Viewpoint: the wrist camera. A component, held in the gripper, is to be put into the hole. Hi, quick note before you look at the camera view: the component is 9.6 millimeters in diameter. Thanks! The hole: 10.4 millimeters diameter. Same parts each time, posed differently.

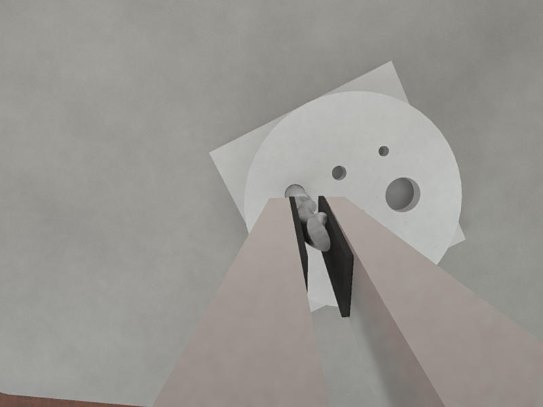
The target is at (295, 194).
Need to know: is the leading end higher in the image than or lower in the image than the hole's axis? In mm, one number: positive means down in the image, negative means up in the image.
-0.1

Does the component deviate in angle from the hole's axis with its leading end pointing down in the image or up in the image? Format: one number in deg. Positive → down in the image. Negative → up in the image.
0
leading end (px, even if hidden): (294, 194)
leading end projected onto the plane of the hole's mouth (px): (294, 194)

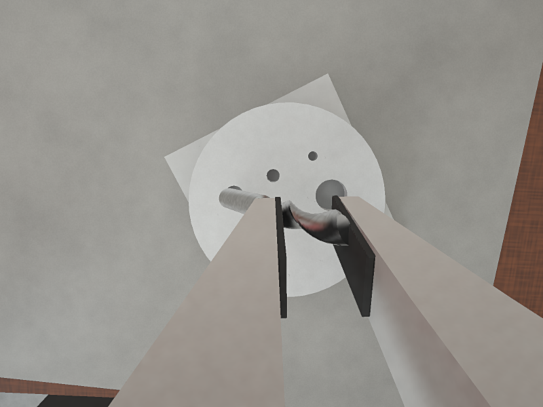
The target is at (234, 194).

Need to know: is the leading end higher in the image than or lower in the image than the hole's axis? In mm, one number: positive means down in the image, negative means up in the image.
-1.6

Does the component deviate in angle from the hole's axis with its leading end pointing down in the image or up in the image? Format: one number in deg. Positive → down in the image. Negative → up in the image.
+1
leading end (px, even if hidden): (227, 197)
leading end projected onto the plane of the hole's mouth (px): (233, 192)

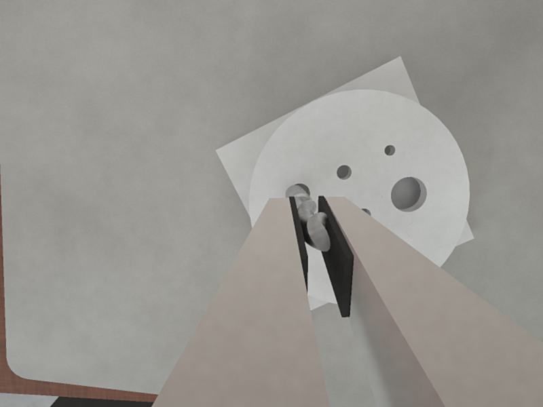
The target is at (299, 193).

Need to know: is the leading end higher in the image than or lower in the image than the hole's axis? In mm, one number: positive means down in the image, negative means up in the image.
+0.2

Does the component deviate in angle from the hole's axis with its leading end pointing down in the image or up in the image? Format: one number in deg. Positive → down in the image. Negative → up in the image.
+2
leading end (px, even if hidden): (294, 194)
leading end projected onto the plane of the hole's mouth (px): (294, 194)

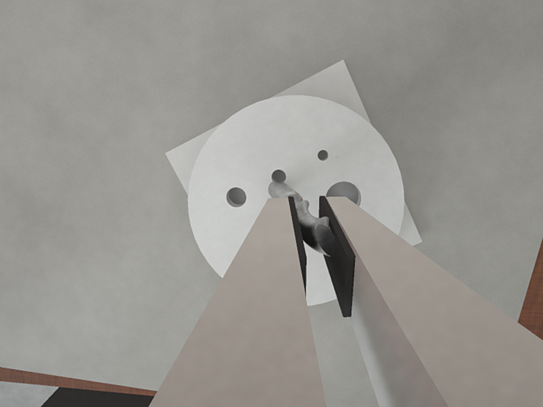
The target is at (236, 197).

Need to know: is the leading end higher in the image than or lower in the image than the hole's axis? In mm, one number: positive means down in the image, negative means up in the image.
-5.1

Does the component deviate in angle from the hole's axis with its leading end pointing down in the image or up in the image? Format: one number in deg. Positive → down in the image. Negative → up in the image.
0
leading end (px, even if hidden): (277, 189)
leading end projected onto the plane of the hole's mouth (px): (277, 188)

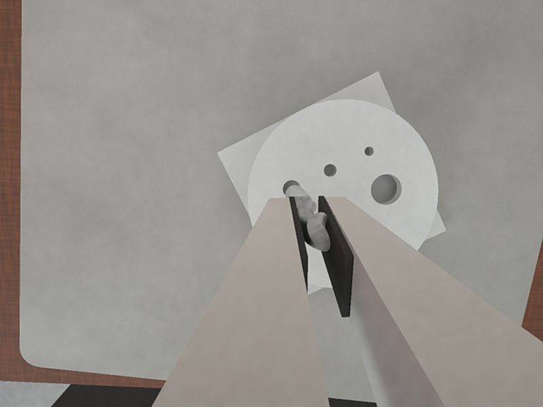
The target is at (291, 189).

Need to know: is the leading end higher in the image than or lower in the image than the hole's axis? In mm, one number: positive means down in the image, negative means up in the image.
0.0

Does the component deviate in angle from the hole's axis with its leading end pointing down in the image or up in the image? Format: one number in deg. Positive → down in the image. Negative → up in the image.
0
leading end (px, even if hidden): (294, 194)
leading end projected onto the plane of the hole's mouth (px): (291, 189)

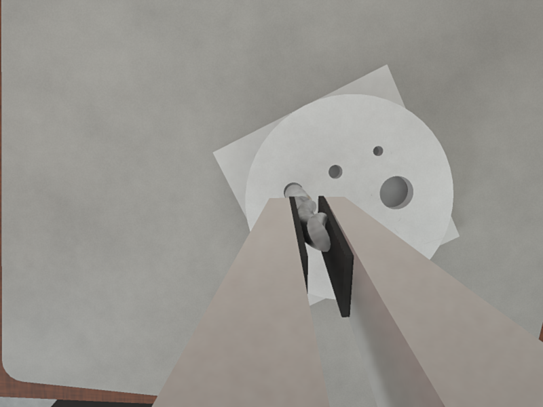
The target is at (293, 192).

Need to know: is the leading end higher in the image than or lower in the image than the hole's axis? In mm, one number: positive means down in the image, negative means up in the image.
-0.2

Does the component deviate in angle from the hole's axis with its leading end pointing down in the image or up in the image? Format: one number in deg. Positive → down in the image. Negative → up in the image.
0
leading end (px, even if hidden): (294, 194)
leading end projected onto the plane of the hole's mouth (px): (293, 192)
